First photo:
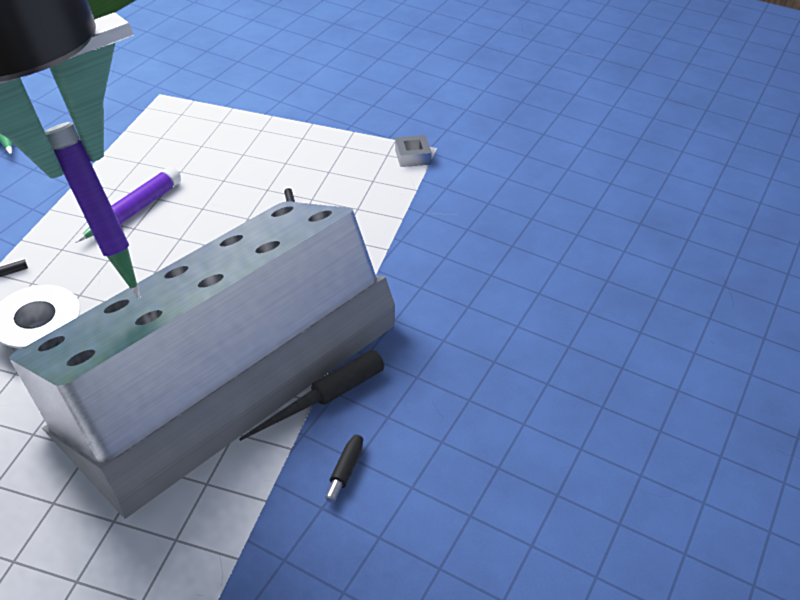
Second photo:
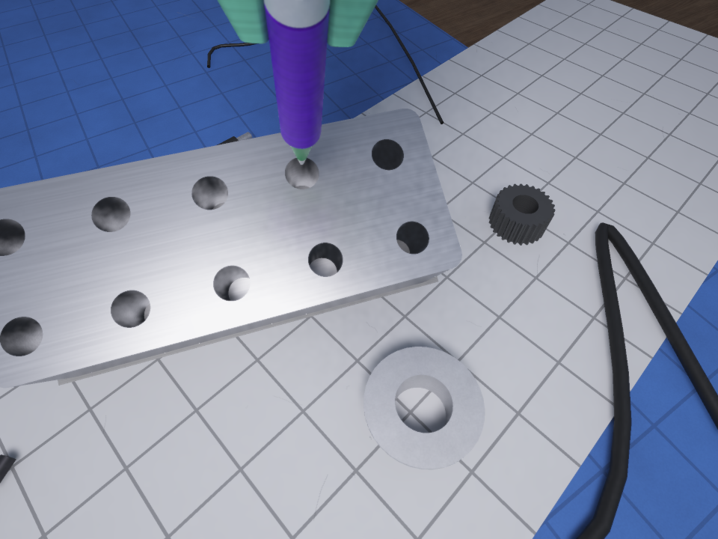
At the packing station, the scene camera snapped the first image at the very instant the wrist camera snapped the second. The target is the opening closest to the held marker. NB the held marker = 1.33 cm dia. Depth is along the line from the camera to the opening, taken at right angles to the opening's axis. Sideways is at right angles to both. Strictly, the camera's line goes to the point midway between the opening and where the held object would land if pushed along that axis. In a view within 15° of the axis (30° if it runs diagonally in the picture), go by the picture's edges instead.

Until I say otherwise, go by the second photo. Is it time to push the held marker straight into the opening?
Yes. It's lined up and straight, so slide it straight in.
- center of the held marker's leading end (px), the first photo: (139, 298)
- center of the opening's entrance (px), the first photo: (148, 317)
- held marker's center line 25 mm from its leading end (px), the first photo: (117, 253)
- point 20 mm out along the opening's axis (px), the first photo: (131, 282)
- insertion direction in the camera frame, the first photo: [0.29, 0.86, 0.42]
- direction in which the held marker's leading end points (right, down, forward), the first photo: [0.29, 0.86, 0.42]
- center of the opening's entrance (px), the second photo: (302, 173)
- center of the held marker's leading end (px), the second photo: (301, 163)
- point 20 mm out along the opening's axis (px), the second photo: (301, 152)
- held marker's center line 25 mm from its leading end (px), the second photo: (300, 132)
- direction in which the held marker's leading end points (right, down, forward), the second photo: [-0.12, 0.16, 0.98]
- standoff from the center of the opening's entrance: 11.0 mm
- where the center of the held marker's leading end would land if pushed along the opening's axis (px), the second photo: (302, 174)
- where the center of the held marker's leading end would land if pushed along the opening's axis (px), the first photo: (148, 317)
